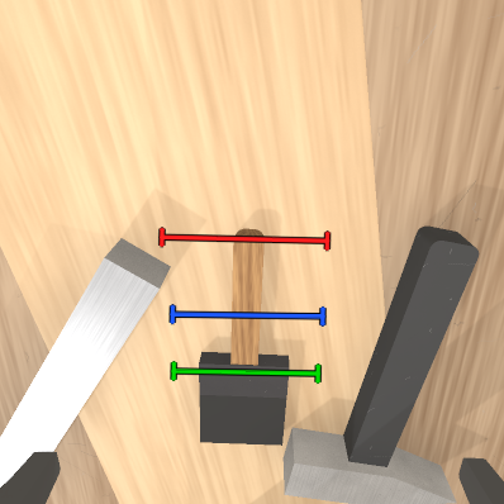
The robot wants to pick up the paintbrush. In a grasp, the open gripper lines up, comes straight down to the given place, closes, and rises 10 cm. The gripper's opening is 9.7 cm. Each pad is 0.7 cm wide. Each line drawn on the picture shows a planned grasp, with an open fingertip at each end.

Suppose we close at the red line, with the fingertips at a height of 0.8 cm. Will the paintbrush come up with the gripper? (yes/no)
yes
